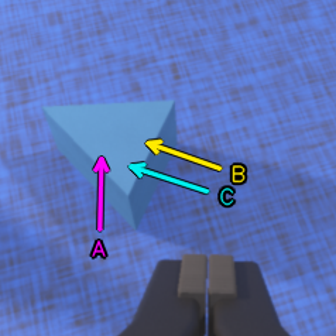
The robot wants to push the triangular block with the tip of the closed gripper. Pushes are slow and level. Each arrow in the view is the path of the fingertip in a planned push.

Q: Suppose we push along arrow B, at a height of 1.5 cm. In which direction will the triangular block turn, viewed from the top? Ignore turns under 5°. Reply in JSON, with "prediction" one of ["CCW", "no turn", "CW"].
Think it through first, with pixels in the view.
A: The push goes from (219, 168) to (148, 143).
In the view, it goes mostly left.
The center of mass is at (119, 153). Projected to the push's height, it's at (120, 160).
The push's line passes above the center of mass.
Pushing left, above the center of mass, turns it counterclockwise.
Answer: {"prediction": "CCW"}
